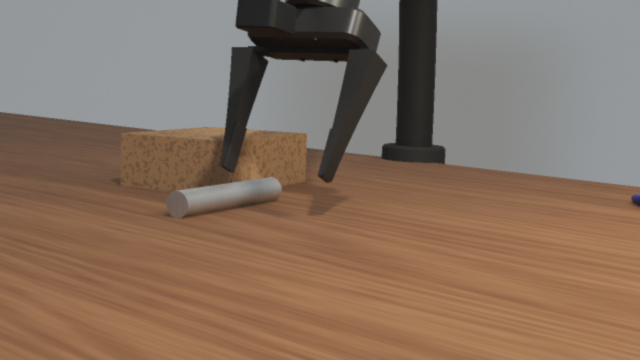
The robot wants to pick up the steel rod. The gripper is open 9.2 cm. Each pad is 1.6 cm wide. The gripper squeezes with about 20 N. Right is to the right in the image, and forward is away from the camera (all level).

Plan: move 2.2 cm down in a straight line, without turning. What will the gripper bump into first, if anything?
The steel rod
